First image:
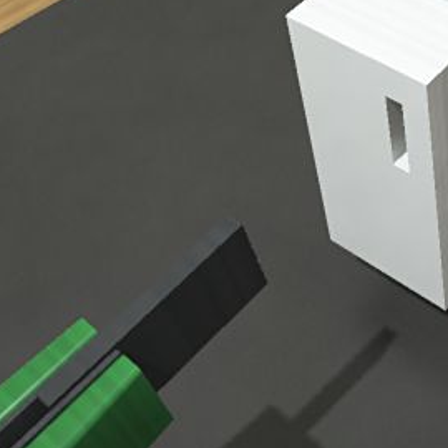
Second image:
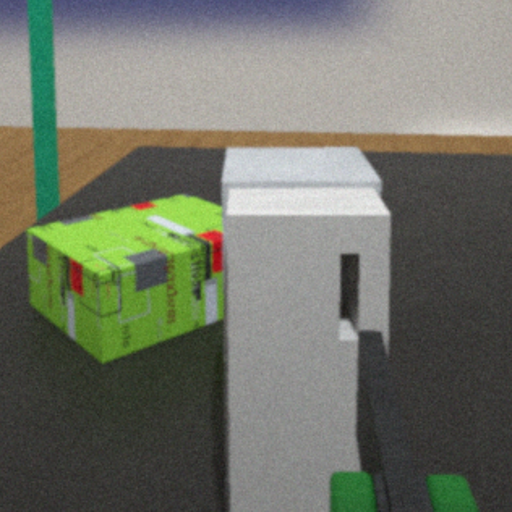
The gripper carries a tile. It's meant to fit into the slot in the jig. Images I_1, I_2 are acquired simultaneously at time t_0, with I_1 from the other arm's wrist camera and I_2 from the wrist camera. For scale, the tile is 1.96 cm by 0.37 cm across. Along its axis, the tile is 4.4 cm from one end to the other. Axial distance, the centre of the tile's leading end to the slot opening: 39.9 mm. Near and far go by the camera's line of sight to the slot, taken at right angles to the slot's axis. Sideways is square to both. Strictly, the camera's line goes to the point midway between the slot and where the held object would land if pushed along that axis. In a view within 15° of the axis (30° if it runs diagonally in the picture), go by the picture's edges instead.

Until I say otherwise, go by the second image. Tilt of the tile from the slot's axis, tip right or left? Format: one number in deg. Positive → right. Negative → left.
4

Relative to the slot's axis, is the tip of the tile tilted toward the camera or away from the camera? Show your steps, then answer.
Tip at (368, 383)
20 mm back along its center line: (385, 474)
If it were straight, that would be at (392, 462)
The difference has a component of 10.3 px away from the camera
At about 6.75 px/mm, that's 10.3 / 6.75 = 1.5 mm
Its tail end leans asin(1.5 / 20) = 4° that way, so its tip points toward the camera
Answer: Toward

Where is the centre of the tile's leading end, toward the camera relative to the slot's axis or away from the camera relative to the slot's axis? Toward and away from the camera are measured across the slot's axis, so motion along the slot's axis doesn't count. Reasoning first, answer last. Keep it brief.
The second image: tip at (368, 383), slot at (349, 296)
The first image: tip at (249, 249), slot at (397, 135)
Let g be the gap along the axis, d the offset away from the second image's camera, and s the offset to the right in the second image
s ≈ -1.5 mm
In the second image it looks 13.8 mm out along the axis: 0.42 g + 0.91 d + 0.01 s = 13.8
In the first image it looks 34.1 mm out along the axis: 0.87 g + 0.32 d - 0.39 s = 34.1
Solving: g = 39.7 mm, d = -3.1 mm
Answer: Toward
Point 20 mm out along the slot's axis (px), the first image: (332, 197)
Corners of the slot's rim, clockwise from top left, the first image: (385, 95), (402, 104), (409, 173), (393, 164)
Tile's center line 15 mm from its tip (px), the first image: (189, 306)
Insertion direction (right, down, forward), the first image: [0.64, -0.59, 0.49]
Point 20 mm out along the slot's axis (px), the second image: (363, 340)
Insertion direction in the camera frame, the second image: [0.02, -0.11, 0.99]
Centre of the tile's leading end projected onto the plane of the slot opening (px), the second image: (338, 285)
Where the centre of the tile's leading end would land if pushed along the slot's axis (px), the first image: (387, 121)

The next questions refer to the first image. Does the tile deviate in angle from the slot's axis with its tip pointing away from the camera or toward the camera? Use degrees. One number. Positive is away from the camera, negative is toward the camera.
-6

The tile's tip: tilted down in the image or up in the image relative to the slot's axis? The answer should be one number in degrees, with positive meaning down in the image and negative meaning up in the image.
-1

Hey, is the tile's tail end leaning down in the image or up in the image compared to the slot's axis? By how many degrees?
1° down
